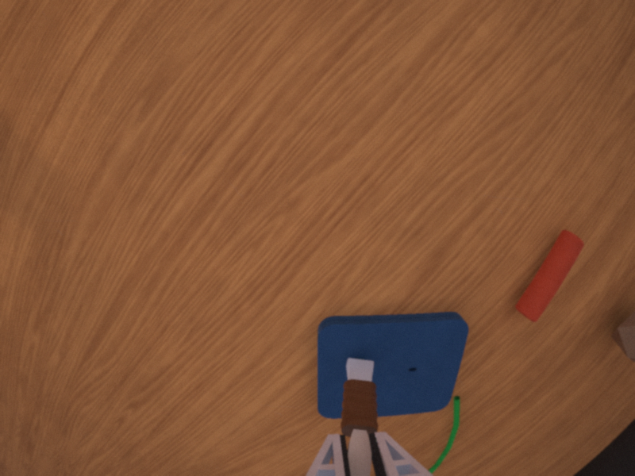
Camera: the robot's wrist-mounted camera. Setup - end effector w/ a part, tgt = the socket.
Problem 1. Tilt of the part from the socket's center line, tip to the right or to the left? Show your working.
Tip at (360, 358)
50 mm back along its center line: (359, 429)
If it were straight, that would be at (373, 429)
The difference has a component of 13.1 px to the left
At about 2.49 px/mm, that's 13.1 / 2.49 = 5.3 mm
Its rear end leans asin(5.3 / 50) = 6° that way, so its tip points to the right
Answer: right
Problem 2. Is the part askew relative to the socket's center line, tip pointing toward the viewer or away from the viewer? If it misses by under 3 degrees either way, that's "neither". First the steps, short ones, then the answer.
Tip at (360, 358)
50 mm back along its center line: (359, 429)
If it were straight, that would be at (373, 429)
The difference has a component of 2.8 px toward the viewer
At about 1.54 px/mm, that's 2.8 / 1.54 = 1.8 mm
Its rear end leans asin(1.8 / 50) = 2° that way, so its tip points away from the viewer
Answer: neither
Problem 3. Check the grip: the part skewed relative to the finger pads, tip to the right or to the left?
right
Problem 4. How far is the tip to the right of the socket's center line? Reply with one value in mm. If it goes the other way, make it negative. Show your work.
Tip at (360, 358), socket at (412, 369)
Gap along the axis ≈ 0.4 mm
Pushed straight in, it lands at (359, 358)
Its miss has a component of 47.3 px to the left
Scale that way ≈ 1.86 px/mm
Offset = 47.3 / 1.86 = 25.4 mm
Answer: -25.4
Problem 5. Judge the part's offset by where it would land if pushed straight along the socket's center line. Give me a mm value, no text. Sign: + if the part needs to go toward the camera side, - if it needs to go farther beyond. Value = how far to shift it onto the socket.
-19.0
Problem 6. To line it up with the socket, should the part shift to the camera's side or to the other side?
the other side
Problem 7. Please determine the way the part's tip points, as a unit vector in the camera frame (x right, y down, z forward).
[0.11, -0.27, 0.96]
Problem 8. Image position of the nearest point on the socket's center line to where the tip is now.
(412, 370)
